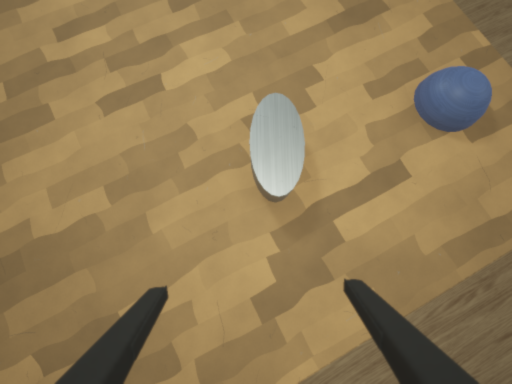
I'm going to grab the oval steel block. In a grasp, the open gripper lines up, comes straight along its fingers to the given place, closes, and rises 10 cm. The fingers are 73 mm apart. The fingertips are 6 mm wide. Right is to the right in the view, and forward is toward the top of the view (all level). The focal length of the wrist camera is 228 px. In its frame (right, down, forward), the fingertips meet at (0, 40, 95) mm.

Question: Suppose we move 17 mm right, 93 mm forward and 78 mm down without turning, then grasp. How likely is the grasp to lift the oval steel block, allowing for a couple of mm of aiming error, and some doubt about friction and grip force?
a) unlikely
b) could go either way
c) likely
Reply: b
